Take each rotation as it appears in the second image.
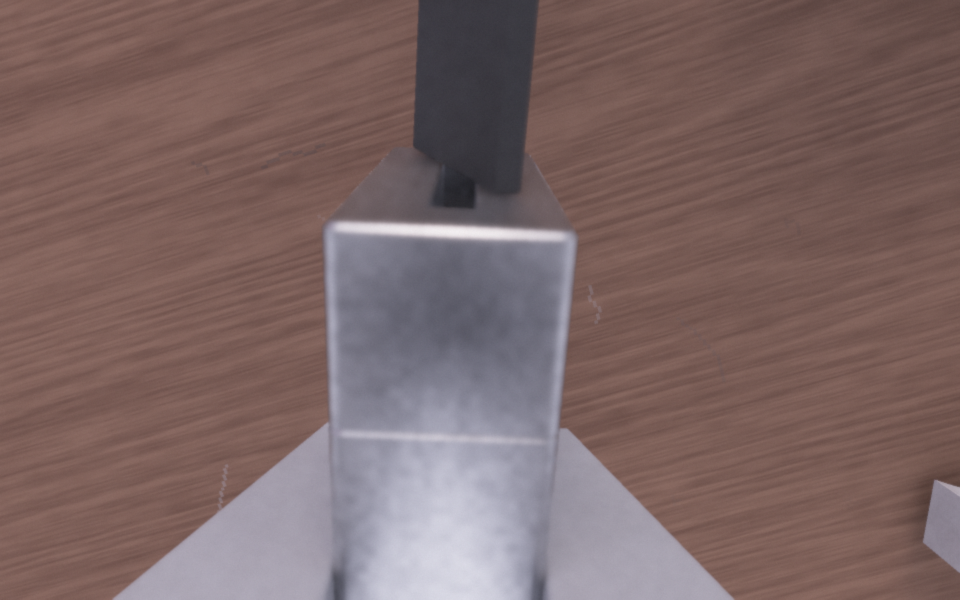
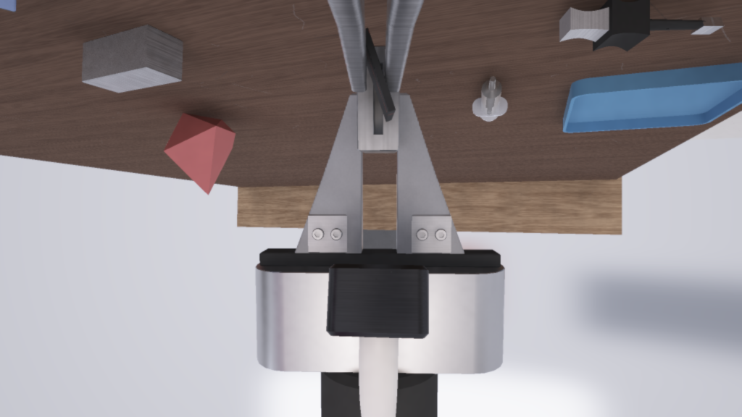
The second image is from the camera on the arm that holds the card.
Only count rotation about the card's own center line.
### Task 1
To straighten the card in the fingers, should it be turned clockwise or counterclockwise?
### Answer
clockwise
